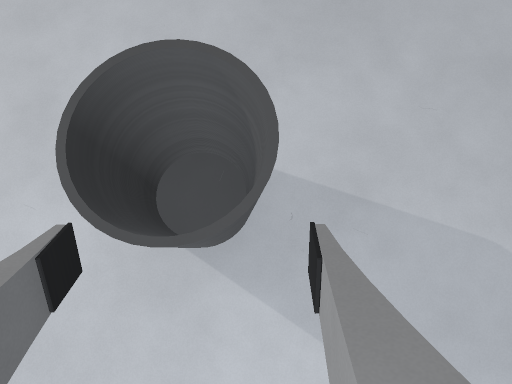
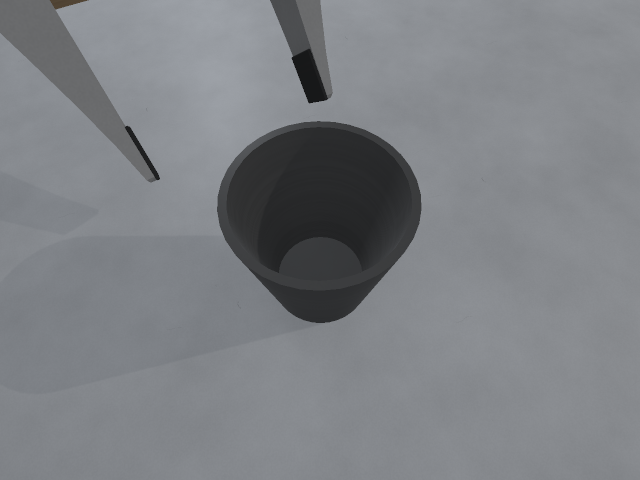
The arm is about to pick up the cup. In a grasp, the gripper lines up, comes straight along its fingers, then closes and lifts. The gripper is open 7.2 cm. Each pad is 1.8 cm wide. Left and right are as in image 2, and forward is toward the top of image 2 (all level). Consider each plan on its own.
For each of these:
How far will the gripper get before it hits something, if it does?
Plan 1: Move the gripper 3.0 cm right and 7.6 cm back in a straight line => About 1.3 cm
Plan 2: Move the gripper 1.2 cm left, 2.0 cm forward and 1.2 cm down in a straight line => All the way
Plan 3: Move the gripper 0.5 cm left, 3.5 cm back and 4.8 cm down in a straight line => About 0.9 cm
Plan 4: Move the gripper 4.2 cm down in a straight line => All the way
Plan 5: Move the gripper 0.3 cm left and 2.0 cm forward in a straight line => All the way
